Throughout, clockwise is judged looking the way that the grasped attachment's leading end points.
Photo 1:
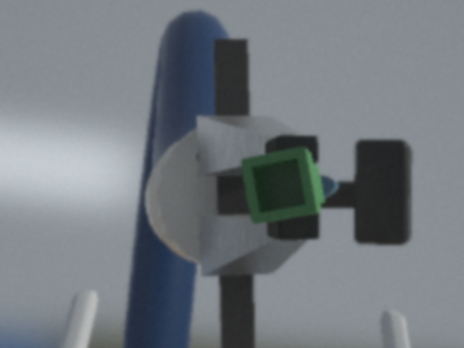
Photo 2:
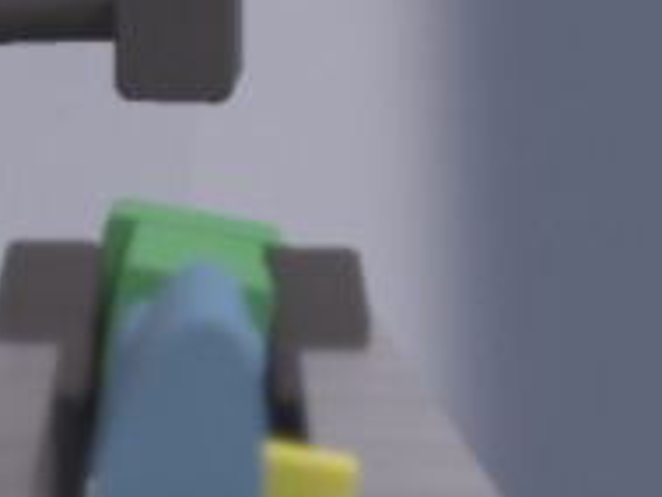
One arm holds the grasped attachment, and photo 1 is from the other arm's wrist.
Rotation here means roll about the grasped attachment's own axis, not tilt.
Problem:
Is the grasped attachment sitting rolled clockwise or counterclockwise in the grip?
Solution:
clockwise
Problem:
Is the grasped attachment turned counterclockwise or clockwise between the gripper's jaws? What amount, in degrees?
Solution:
clockwise, 9°
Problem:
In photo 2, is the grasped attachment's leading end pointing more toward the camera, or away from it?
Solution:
away
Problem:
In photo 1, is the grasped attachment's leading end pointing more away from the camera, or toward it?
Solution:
toward
